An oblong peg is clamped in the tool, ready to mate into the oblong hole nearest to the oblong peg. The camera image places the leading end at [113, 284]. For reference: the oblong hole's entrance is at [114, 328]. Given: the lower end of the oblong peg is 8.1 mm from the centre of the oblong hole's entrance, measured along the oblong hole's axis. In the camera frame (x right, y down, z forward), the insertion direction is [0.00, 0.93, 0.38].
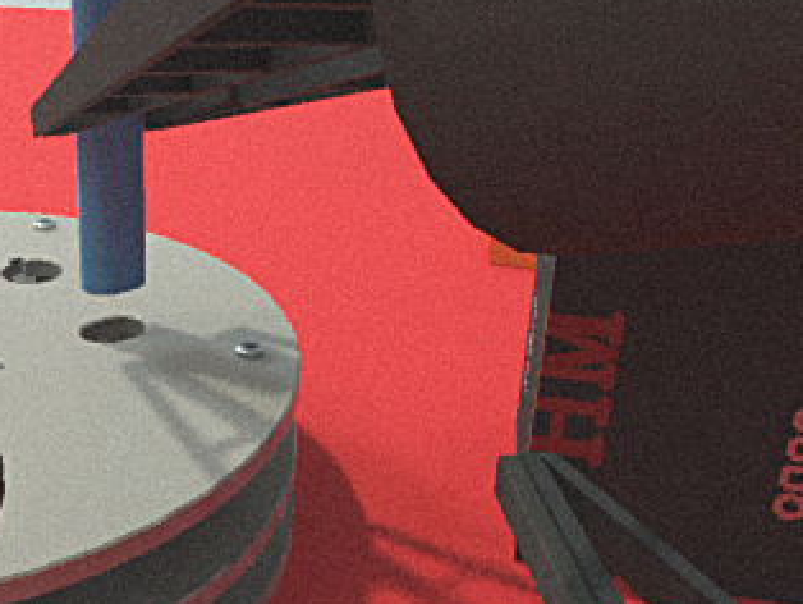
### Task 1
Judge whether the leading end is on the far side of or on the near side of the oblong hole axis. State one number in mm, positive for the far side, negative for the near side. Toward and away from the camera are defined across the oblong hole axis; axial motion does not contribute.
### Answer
-1
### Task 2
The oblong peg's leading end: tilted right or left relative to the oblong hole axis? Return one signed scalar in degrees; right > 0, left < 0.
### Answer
0.0
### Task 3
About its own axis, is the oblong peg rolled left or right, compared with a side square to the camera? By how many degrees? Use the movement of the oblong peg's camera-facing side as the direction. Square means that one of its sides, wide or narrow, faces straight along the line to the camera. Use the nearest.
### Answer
30.4° right
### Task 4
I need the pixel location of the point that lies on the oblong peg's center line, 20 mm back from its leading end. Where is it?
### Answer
[110, 162]
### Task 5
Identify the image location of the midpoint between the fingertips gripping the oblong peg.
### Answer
[96, 120]
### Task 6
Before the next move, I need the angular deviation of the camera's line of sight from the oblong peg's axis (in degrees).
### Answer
66.8
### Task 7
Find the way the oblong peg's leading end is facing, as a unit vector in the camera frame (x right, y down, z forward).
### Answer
[0.00, 0.93, 0.38]
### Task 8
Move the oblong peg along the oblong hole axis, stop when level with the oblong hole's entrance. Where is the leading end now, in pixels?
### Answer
[114, 330]
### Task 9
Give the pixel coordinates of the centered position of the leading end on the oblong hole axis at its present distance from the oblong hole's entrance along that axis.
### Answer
[112, 282]
